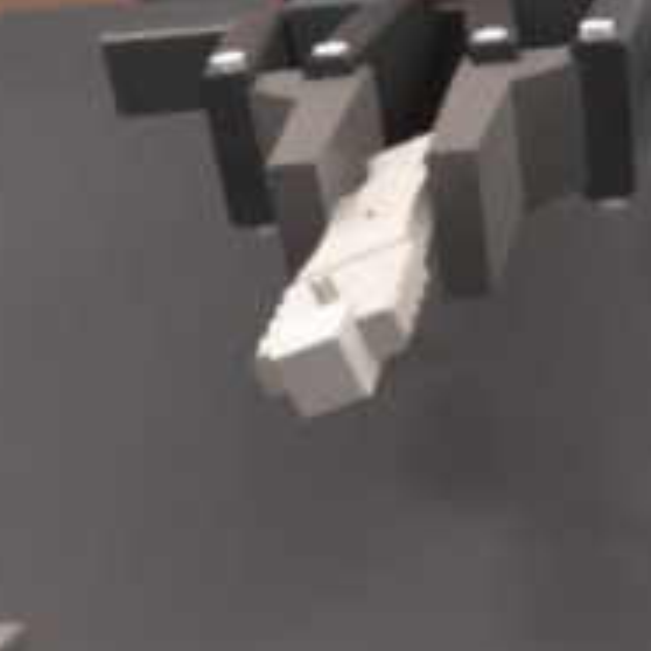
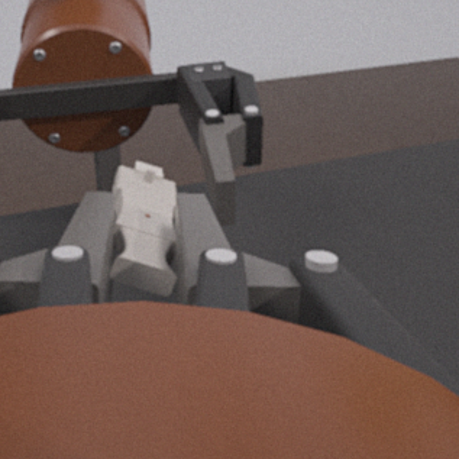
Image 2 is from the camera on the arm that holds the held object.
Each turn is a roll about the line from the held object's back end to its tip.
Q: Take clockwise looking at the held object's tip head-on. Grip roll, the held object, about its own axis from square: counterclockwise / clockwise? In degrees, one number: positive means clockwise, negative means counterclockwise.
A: -17.1

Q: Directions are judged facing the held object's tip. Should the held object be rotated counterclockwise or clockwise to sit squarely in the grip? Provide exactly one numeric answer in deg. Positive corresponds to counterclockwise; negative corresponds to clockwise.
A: -17.1

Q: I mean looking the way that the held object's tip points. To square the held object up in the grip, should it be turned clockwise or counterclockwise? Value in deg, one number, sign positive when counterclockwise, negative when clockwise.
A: +17.1

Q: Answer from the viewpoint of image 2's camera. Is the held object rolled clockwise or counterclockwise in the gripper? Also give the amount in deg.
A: clockwise, 17.1°
